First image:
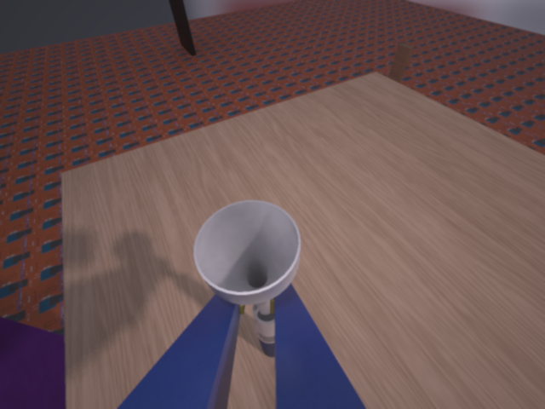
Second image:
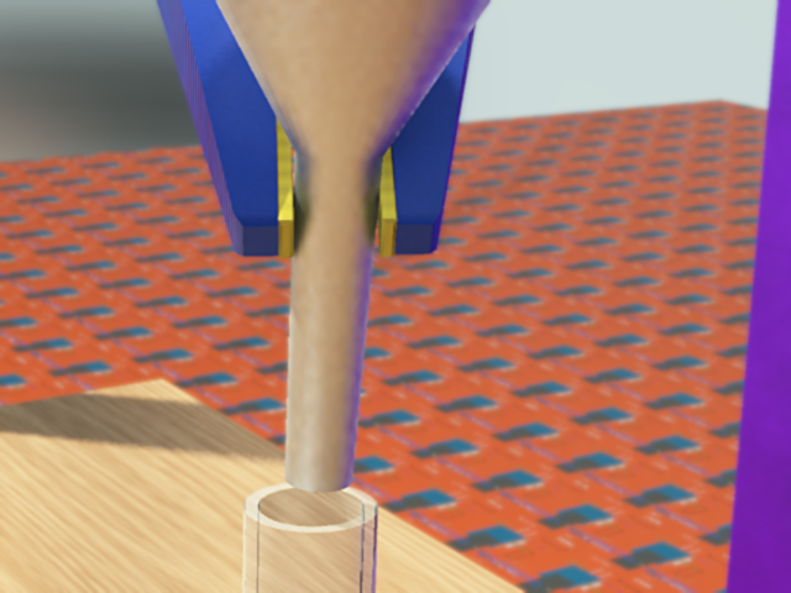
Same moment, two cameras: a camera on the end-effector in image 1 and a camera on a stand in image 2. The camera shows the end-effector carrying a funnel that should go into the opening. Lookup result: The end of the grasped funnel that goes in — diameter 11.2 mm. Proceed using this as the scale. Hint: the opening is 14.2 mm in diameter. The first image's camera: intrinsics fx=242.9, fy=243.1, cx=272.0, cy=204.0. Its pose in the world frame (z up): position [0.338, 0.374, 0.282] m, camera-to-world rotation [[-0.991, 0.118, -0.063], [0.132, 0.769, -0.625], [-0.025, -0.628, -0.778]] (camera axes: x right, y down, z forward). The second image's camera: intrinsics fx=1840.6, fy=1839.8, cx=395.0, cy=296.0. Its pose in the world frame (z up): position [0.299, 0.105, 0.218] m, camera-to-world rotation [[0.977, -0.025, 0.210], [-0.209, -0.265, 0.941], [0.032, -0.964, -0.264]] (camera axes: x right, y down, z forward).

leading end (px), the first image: (265, 306)
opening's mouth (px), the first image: (267, 309)
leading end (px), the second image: (318, 479)
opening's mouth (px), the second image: (311, 506)
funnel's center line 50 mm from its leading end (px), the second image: (341, 106)
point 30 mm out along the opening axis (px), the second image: (315, 288)
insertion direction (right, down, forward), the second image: [-0.03, 0.96, 0.26]
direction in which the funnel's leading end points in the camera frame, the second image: [-0.07, 0.96, 0.26]
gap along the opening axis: 3.9 mm
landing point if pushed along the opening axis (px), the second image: (317, 506)
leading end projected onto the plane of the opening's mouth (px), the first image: (265, 308)
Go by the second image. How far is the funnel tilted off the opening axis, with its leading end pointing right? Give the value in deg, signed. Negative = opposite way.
-2.1
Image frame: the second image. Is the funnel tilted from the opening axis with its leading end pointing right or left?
left
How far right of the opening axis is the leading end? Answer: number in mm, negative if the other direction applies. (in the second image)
0.9
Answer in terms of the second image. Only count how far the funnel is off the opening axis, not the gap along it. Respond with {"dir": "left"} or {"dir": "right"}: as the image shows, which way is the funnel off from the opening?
{"dir": "right"}
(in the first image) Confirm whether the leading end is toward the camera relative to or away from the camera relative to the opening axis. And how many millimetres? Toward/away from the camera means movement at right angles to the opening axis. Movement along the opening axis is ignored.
away, 0.4 mm
